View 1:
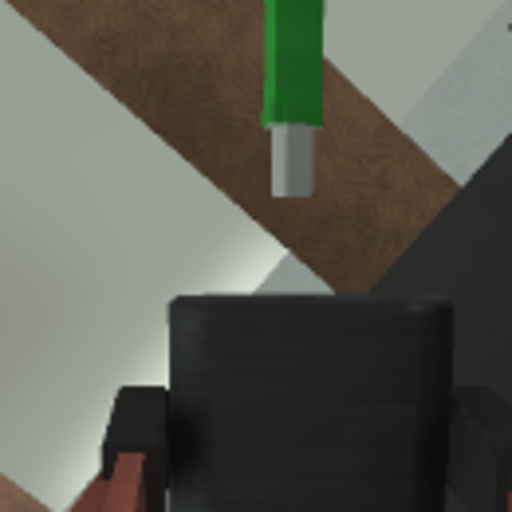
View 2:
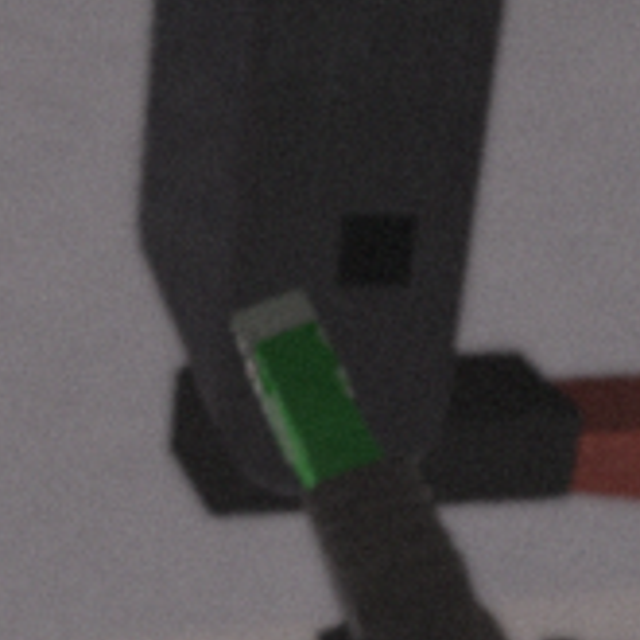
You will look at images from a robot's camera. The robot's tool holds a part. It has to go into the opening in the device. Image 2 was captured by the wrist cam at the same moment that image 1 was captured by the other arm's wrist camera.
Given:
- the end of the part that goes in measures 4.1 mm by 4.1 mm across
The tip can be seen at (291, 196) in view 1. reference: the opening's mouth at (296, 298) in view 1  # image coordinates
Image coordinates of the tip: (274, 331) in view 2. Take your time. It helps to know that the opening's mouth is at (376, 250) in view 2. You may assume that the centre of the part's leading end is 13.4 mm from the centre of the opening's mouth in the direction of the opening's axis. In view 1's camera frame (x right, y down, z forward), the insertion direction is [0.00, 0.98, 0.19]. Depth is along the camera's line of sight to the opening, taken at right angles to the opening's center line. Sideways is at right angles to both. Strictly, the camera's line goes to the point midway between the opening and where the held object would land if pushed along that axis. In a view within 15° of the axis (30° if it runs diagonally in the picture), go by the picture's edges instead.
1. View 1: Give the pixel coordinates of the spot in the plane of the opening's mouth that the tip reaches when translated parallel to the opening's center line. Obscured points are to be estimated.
(289, 293)
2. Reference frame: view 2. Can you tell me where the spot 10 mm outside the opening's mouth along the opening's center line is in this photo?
(414, 308)
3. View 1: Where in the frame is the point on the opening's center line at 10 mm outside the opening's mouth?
(298, 221)
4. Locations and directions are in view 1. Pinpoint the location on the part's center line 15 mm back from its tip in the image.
(293, 83)
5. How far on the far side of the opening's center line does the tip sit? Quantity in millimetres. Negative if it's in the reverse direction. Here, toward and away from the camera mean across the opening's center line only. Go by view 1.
+8.7
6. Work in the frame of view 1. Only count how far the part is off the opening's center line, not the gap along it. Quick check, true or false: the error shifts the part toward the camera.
False
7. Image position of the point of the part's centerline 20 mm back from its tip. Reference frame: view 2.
(344, 476)
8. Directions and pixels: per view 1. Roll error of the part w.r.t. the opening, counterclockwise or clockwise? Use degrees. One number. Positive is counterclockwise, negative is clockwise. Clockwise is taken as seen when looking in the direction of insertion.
+23
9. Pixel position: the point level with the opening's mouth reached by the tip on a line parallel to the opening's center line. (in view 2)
(233, 252)
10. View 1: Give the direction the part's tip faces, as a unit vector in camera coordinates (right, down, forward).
[0.00, 0.98, 0.17]
